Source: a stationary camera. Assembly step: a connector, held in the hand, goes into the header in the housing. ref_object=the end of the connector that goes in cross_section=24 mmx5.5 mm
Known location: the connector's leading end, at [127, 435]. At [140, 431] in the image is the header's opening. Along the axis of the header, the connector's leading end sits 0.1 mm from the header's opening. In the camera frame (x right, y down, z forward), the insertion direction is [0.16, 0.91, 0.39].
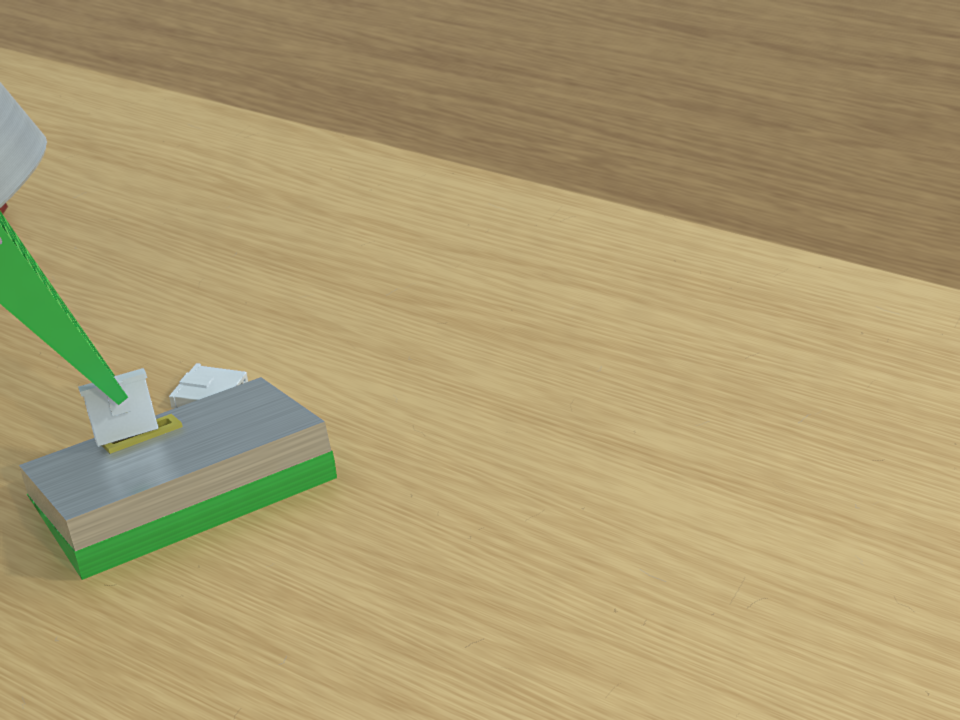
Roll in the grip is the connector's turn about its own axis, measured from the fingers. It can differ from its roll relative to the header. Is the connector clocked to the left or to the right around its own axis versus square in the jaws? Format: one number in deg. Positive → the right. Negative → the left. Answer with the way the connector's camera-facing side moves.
-1
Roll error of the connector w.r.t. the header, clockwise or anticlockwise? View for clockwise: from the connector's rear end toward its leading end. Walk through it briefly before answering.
Across its leading end, its midline runs from [96, 444] to [157, 426]
Matched to the header, that would run from [97, 446] to [156, 424]
So it's rolled about 10° clockwise
Final answer: Clockwise
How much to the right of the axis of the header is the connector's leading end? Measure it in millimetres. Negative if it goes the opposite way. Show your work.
Leading end at [127, 435], header at [140, 431]
Gap along the axis ≈ 0.1 mm
Pushed straight in, it lands at [127, 435]
Its miss has a component of 14.0 px to the left
Scale that way ≈ 2.64 px/mm
Offset = 14.0 / 2.64 = 5.3 mm
Final answer: -5.3
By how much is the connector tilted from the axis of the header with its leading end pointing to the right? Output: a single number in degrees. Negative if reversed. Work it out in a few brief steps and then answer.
Leading end at [127, 435]
10 mm back along its center line: [120, 412]
If it were straight, that would be at [120, 412]
The difference has a component of 0.0 px to the right
At about 2.66 px/mm, that's 0.0 / 2.66 = 0.0 mm
Its rear end leans asin(0.0 / 10) = 0° that way
Final answer: 0
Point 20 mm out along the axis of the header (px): [127, 384]
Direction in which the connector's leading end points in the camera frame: [0.16, 0.91, 0.39]
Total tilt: 0 degrees
